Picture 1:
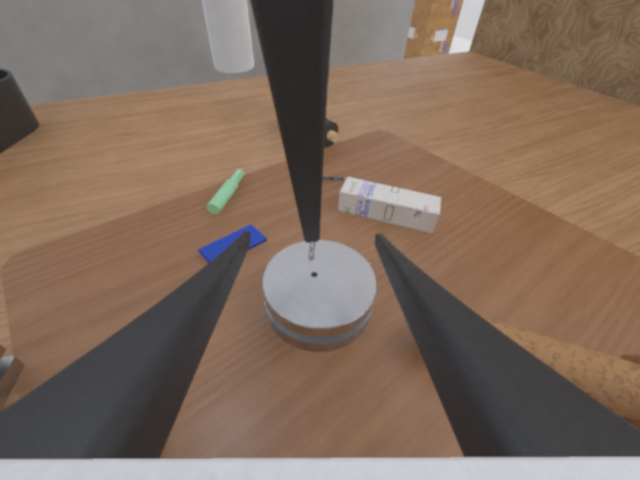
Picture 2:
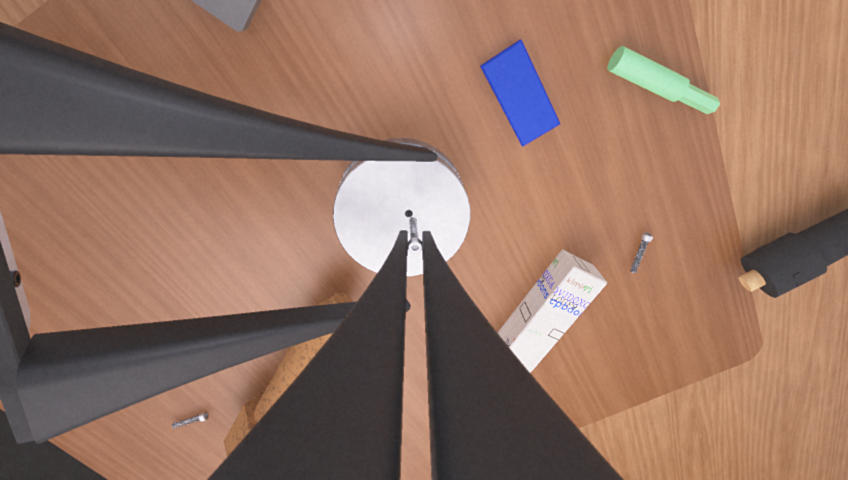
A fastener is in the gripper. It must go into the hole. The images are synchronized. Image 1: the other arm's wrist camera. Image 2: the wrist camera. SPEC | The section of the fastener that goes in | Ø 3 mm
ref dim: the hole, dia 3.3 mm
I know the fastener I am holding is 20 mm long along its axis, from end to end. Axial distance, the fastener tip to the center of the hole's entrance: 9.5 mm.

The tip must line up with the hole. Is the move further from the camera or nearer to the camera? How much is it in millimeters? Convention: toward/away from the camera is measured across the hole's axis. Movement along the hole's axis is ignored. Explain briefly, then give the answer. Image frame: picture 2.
Picture 2: tip at (412, 220), hole at (408, 213)
Picture 1: tip at (311, 258), hole at (314, 274)
Let g be the gap along the axis, d the offset away from picture 2's camera, and s the offset to the right in picture 2
s ≈ 1.3 mm
In picture 2 it looks 2.5 mm out along the axis: 0.41 g + 0.91 d - 0.01 s = 2.5
In picture 1 it looks 6.9 mm out along the axis: 0.66 g + 0.18 d + 0.73 s = 6.9
Solving: g = 9.4 mm, d = -1.5 mm
=> 1.5 mm further
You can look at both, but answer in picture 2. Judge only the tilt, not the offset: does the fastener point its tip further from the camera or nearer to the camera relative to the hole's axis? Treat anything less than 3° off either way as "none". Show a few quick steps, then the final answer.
Tip at (412, 220)
10 mm back along its center line: (413, 233)
If it were straight, that would be at (413, 232)
The difference has a component of 0.5 px further from the camera
At about 2.63 px/mm, that's 0.5 / 2.63 = 0.2 mm
Its tail end leans asin(0.2 / 10) = 1° that way, so its tip points nearer to the camera
=> none
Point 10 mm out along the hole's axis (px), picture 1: (315, 259)
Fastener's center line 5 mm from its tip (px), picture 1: (311, 250)
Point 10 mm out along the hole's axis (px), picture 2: (409, 224)
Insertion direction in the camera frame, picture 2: [-0.06, -0.46, 0.89]
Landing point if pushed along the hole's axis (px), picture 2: (412, 209)
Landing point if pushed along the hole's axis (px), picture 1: (310, 272)
